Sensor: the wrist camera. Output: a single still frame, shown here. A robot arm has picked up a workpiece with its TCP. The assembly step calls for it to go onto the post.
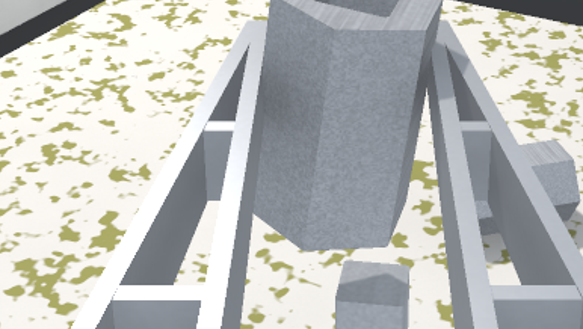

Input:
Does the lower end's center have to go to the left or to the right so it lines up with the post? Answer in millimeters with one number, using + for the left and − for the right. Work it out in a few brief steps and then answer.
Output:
Lower end at (327, 206), post at (373, 282)
Gap along the axis ≈ 12.0 mm
Pushed straight on, it lands at (327, 279)
Its miss has a component of 45.6 px to the left
Scale that way ≈ 7.15 px/mm
Offset = 45.6 / 7.15 = 6.4 mm
So: -6.4
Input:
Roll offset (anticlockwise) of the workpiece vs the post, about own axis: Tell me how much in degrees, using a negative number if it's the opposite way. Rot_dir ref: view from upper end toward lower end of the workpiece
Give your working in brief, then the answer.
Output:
Across its lower end, its midline runs from (259, 188) to (396, 225)
Matched to the post, that would run from (256, 192) to (398, 220)
So it's rolled about 7° clockwise
So: -7
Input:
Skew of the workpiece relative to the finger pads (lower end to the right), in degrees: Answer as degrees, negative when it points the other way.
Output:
-8
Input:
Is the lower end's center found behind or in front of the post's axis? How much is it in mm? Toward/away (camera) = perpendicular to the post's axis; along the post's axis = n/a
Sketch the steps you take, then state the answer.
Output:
Lower end at (327, 206), post at (373, 282)
Gap along the axis ≈ 12.0 mm
Pushed straight on, it lands at (327, 279)
Its miss has a component of 3.1 px away from the viewer
Scale that way ≈ 4.37 px/mm
Offset = 3.1 / 4.37 = 0.7 mm
So: 0.7 mm behind
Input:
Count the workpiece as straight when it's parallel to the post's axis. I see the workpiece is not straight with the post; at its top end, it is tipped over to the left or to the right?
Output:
It is tipped to the right.
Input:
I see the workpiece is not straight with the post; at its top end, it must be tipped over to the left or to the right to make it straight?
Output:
It must be tipped to the left.
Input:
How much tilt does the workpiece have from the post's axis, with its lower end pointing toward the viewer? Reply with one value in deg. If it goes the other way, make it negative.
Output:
-1
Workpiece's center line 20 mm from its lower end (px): (346, 78)
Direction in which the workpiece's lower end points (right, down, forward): [-0.13, 0.90, 0.41]
